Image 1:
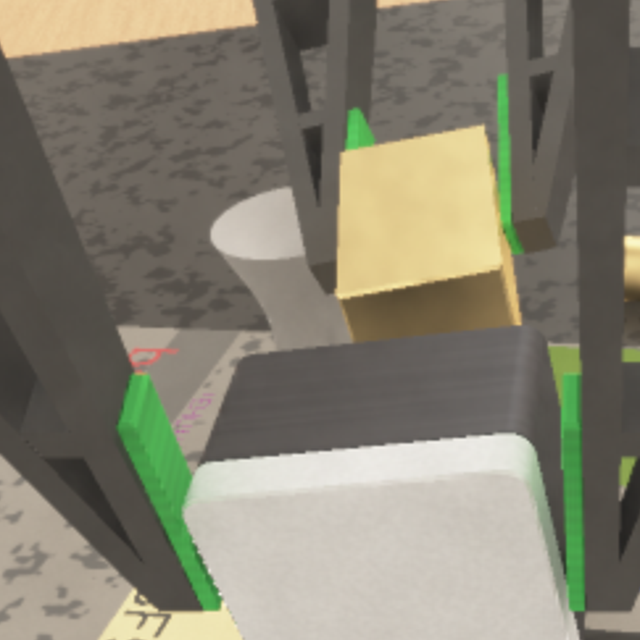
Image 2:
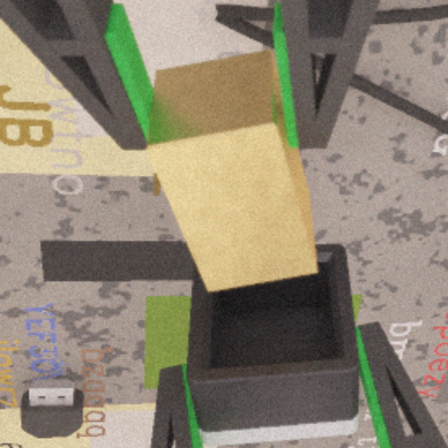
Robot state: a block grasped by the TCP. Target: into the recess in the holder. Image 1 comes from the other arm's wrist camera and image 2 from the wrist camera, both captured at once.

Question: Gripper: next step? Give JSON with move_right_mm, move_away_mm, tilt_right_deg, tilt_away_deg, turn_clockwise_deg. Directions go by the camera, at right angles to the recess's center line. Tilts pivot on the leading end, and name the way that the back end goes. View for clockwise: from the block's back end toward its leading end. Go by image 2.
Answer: {"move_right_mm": 0.7, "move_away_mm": 0.8, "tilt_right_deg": 9, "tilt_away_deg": 1, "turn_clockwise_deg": 1}

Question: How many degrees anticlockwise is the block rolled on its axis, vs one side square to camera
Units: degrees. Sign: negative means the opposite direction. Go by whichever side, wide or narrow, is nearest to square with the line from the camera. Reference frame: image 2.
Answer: -13

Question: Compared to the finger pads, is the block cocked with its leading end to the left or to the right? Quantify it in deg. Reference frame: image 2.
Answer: 8 degrees right

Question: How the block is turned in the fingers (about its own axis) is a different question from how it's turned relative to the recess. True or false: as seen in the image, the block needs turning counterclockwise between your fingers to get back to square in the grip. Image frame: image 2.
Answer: False

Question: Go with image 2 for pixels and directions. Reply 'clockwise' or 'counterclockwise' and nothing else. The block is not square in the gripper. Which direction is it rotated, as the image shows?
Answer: counterclockwise

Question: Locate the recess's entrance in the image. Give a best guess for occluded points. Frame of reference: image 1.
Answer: (423, 461)

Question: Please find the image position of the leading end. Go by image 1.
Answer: (438, 349)

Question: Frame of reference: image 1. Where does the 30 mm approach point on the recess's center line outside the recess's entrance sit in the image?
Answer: (451, 319)

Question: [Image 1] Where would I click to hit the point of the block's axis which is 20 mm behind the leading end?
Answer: (433, 267)

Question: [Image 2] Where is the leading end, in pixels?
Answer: (262, 241)

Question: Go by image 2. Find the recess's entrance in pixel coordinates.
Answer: (271, 306)

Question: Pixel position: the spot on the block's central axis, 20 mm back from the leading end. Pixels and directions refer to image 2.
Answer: (237, 171)

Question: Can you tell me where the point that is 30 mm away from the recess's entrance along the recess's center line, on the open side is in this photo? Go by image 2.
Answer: (262, 209)

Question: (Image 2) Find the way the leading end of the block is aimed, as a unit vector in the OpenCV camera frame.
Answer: [0.15, 0.72, 0.68]

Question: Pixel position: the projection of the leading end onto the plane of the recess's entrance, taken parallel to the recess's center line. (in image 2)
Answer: (269, 310)

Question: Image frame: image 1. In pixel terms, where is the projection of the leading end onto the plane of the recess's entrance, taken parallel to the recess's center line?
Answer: (416, 456)
